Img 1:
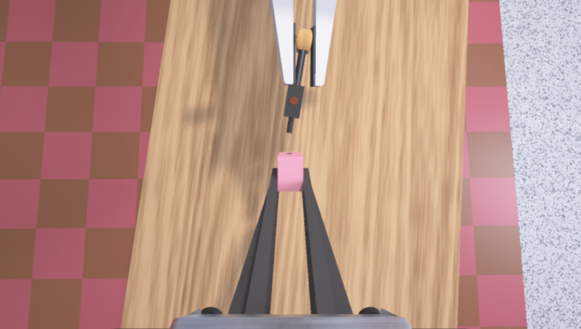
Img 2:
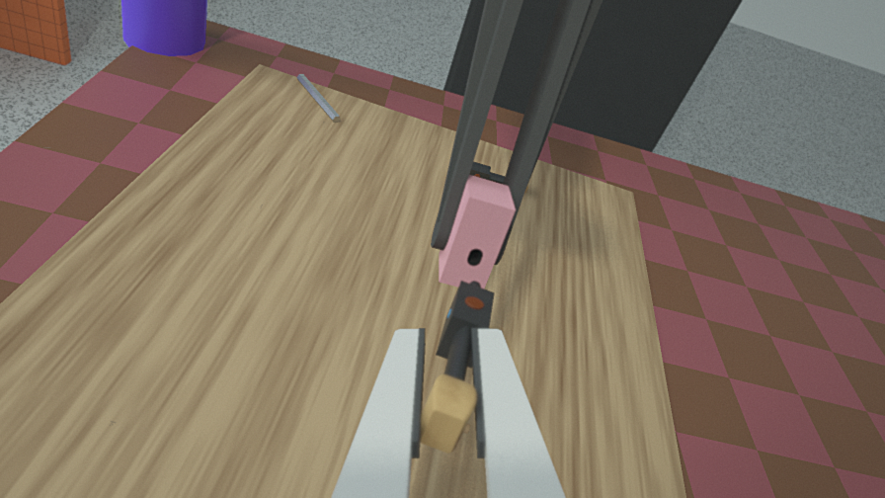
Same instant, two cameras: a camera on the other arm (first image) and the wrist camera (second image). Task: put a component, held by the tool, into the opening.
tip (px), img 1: (289, 132)
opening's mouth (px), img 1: (289, 153)
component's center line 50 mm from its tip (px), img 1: (303, 44)
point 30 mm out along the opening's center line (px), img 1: (289, 100)
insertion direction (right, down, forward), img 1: [0.00, 0.99, 0.13]
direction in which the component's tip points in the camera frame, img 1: [-0.16, 0.98, 0.13]
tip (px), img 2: (473, 288)
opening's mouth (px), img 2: (475, 257)
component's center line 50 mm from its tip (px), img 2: (447, 408)
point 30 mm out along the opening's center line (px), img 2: (481, 315)
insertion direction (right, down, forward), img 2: [-0.01, -0.45, 0.89]
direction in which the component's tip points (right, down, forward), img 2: [0.14, -0.40, 0.91]
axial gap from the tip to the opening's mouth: 11.8 mm
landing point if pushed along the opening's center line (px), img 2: (471, 267)
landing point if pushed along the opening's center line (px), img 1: (289, 153)

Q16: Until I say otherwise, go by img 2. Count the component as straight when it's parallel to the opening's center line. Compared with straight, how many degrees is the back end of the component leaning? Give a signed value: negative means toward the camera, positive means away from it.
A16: -4°

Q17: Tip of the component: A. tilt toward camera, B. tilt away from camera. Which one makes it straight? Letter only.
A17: A

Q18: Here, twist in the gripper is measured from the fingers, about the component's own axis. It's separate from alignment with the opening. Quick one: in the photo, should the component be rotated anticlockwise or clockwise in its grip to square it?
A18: It should be rotated anticlockwise in its grip.

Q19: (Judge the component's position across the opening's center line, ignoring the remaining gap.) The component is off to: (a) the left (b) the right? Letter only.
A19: a

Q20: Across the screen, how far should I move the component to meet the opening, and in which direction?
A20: 1.3 mm to the right

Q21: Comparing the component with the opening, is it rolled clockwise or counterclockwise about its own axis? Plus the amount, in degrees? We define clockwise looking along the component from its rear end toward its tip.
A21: clockwise, 1°

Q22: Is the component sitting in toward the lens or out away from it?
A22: out

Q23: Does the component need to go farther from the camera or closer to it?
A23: Closer to the camera, by 3.1 mm.
